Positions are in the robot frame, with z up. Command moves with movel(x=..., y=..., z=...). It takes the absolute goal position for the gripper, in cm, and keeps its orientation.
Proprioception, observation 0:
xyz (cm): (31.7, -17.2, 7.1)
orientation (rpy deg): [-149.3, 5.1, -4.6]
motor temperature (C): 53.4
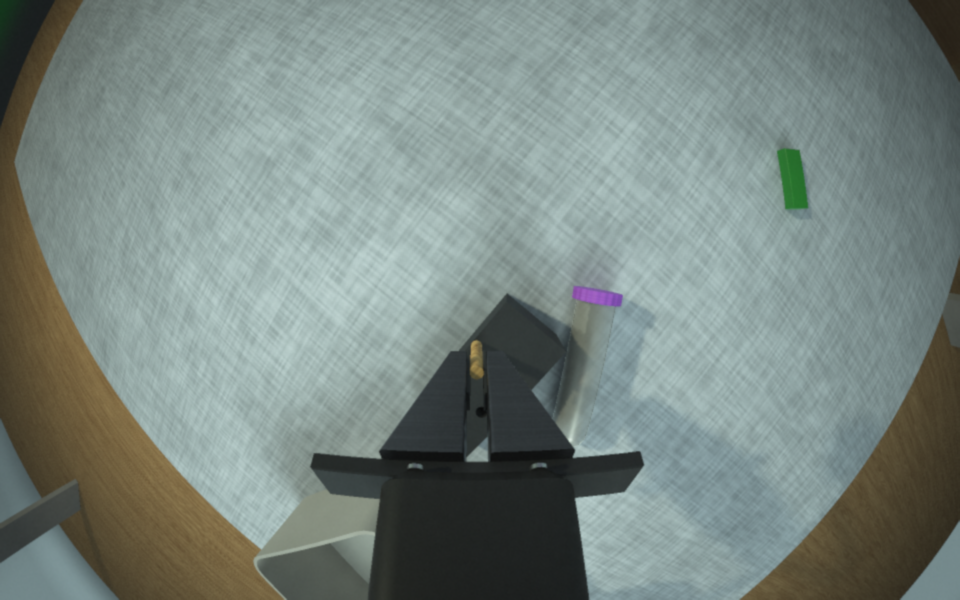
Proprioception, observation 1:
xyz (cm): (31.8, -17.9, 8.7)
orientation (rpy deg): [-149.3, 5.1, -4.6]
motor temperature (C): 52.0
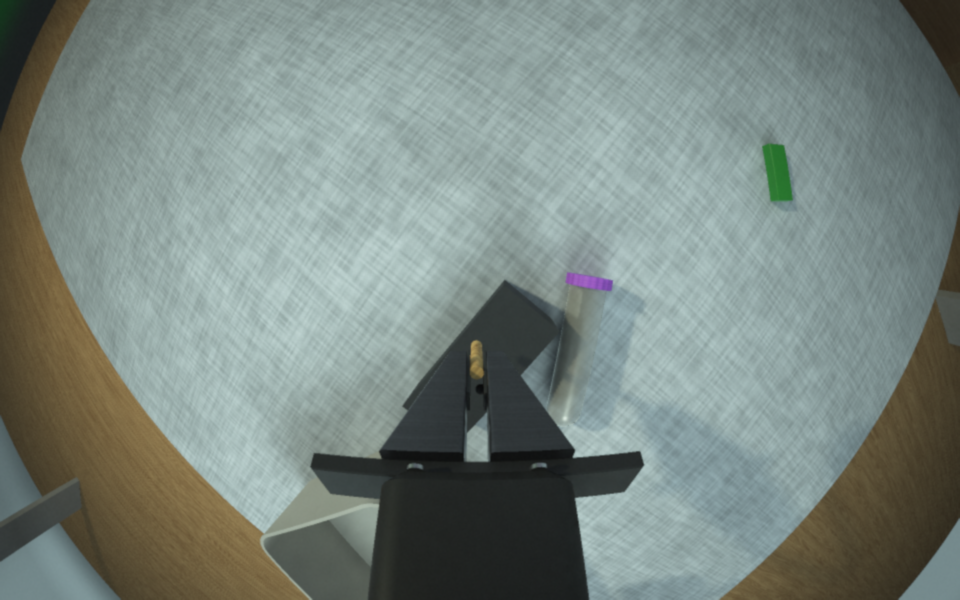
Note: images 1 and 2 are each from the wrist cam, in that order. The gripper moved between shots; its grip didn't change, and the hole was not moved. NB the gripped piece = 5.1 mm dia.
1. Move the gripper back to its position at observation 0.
movel(x=31.7, y=-17.2, z=7.1)

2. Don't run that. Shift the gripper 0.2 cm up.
movel(x=31.8, y=-17.9, z=8.9)
